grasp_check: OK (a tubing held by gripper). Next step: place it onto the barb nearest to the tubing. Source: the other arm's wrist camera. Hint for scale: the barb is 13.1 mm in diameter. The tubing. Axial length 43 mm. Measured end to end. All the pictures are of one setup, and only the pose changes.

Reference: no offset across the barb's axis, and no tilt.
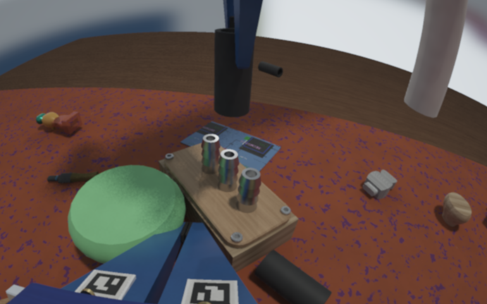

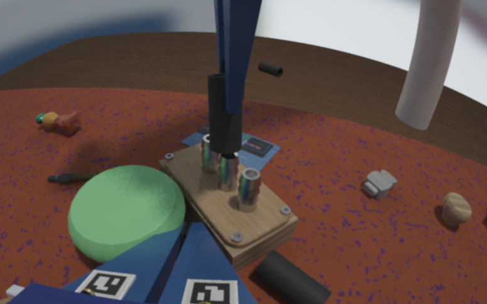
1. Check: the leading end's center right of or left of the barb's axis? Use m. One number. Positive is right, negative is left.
-0.0025

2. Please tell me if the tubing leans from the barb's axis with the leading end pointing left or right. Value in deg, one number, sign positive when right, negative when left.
2

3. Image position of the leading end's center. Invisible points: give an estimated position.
(225, 147)

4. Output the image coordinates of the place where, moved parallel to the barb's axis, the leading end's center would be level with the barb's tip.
(225, 154)

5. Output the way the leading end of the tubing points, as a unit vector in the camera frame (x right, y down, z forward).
[0.03, 0.86, 0.51]

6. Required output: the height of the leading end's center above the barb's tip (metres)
0.0046 m

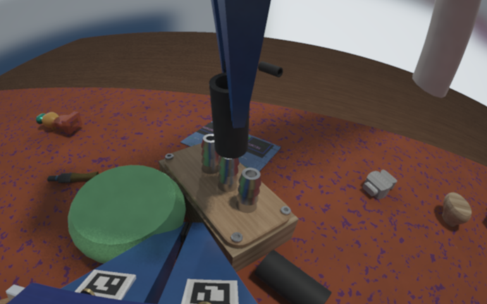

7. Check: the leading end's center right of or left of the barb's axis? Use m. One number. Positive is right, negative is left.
0.0009

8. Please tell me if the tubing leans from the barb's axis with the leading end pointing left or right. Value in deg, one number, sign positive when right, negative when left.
3

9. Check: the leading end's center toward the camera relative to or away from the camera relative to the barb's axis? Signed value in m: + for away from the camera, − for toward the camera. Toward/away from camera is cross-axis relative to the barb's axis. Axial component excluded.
-0.0045

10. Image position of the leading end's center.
(231, 146)

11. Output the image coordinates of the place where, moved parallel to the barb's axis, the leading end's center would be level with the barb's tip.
(230, 158)

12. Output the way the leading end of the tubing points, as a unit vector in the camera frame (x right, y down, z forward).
[0.08, 0.59, 0.80]

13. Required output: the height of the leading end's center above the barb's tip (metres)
0.0084 m

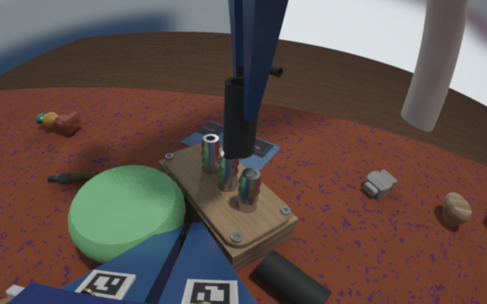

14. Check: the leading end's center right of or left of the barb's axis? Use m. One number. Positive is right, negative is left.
0.0053

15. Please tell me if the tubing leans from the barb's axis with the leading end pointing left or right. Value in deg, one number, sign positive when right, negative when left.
0

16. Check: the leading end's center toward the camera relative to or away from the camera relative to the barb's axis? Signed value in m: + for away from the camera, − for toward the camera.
0.0016

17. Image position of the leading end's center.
(238, 149)

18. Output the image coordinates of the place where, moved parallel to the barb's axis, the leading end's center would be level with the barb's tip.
(238, 153)

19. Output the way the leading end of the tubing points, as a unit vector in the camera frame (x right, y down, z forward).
[0.00, 0.73, 0.68]

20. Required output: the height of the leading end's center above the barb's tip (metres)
0.0025 m

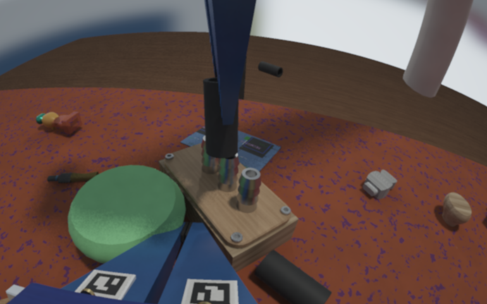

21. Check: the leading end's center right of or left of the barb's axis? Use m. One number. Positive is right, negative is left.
-0.0046

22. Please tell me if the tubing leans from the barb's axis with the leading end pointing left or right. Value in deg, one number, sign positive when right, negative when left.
2

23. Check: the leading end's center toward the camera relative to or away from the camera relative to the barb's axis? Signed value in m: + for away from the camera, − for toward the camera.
-0.0007

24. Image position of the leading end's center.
(221, 151)

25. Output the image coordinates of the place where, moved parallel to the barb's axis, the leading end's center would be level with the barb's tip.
(221, 154)

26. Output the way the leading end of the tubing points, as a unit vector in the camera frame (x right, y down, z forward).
[0.03, 0.84, 0.54]

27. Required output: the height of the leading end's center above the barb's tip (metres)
0.0023 m

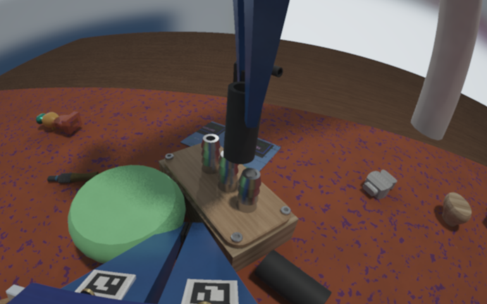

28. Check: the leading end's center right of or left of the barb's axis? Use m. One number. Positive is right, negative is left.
0.0058

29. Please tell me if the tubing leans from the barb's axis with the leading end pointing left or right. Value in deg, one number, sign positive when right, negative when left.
-2

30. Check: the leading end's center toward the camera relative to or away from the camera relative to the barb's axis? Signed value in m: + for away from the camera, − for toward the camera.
-0.0007

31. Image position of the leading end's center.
(238, 155)

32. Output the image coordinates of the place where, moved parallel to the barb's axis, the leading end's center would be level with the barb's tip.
(238, 155)

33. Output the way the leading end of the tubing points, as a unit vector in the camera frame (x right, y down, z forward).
[-0.03, 0.74, 0.68]

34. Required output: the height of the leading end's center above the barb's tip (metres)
0.0004 m

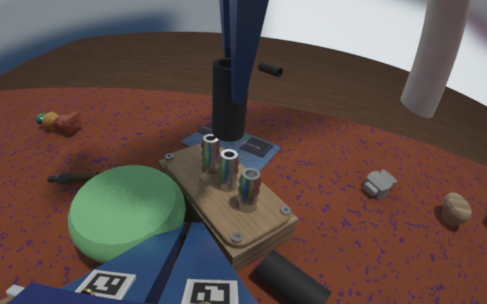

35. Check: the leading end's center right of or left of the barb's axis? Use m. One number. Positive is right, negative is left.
-0.0014

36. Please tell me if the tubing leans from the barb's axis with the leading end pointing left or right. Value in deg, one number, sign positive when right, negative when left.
-1

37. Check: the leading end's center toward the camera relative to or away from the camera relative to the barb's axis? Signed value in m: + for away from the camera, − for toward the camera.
0.0043

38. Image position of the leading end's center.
(228, 132)

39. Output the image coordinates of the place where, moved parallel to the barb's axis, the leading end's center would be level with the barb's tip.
(227, 150)

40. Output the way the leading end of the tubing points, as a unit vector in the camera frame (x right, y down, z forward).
[0.00, 0.68, 0.73]

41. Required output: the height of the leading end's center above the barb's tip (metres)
0.0126 m

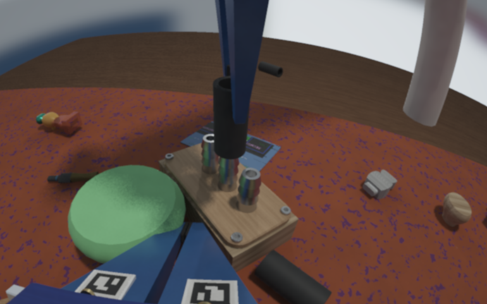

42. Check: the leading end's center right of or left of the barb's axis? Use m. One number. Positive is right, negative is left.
0.0001

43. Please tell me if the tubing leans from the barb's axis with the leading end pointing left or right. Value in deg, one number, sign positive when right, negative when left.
1

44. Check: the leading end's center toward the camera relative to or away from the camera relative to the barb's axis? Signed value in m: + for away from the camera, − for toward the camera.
0.0000

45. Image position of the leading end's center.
(229, 149)

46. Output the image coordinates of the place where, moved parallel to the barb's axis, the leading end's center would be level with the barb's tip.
(229, 154)

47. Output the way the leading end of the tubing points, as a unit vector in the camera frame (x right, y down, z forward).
[0.03, 0.67, 0.74]

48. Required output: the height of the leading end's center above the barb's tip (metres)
0.0037 m
